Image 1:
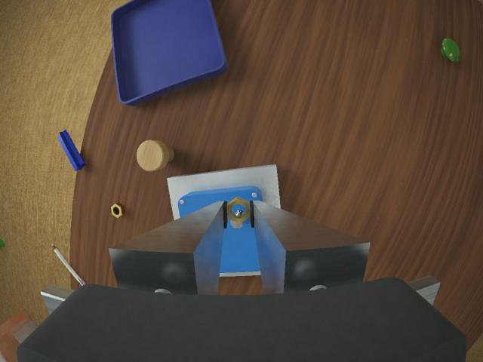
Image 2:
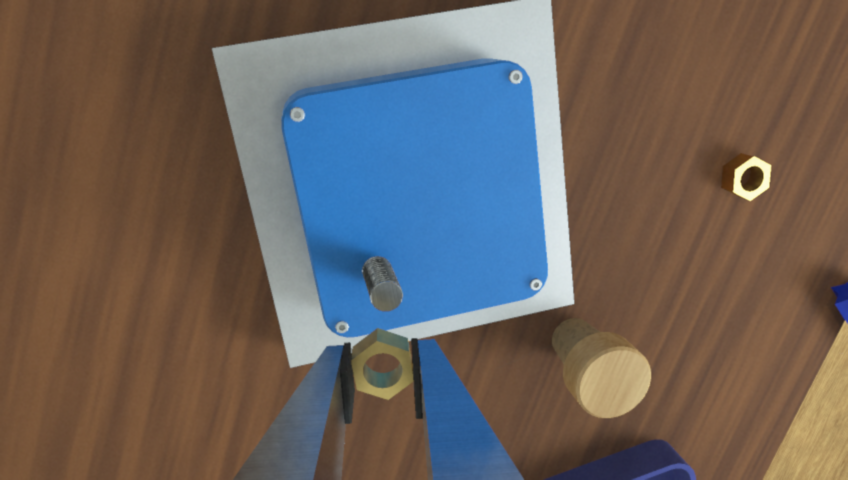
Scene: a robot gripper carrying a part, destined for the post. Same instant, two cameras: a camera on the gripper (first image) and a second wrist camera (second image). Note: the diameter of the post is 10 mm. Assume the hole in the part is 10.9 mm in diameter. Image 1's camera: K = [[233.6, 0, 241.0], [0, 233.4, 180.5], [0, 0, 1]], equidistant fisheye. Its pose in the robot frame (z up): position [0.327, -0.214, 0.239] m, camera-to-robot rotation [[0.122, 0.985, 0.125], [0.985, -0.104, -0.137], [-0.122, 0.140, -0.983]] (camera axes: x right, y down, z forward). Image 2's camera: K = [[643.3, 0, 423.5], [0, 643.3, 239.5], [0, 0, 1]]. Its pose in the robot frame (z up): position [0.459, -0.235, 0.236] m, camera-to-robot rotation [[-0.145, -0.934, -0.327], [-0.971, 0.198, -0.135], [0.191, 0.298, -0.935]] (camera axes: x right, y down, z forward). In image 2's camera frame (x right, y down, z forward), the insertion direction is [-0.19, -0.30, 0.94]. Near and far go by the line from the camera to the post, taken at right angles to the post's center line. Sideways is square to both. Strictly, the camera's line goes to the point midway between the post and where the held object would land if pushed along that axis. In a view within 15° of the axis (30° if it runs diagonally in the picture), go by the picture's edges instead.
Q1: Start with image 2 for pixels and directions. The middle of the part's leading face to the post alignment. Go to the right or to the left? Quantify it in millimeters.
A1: right, 6.3 mm
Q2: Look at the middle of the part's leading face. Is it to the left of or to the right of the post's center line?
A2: left
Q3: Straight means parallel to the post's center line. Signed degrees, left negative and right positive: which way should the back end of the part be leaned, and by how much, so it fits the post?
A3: +8°
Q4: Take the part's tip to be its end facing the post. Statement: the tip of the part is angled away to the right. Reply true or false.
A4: true
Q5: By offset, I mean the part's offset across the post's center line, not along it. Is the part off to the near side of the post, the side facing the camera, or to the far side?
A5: far
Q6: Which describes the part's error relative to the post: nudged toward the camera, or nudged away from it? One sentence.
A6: It's nudged away from the camera.
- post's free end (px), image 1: (236, 223)
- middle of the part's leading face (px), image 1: (238, 208)
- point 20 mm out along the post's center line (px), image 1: (232, 232)
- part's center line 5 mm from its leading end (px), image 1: (238, 210)
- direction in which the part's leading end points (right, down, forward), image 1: [-0.02, -0.14, 0.99]
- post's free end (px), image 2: (386, 296)
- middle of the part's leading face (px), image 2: (382, 356)
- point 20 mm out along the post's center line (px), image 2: (397, 325)
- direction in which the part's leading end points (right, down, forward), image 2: [-0.05, -0.31, 0.95]
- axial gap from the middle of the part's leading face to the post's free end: 8.3 mm
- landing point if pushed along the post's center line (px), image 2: (379, 343)
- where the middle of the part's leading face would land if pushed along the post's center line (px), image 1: (239, 205)
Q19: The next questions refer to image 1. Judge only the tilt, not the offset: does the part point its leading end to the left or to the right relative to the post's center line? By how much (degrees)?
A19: left, 7 deg
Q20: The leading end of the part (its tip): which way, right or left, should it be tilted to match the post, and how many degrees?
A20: Right, 7°
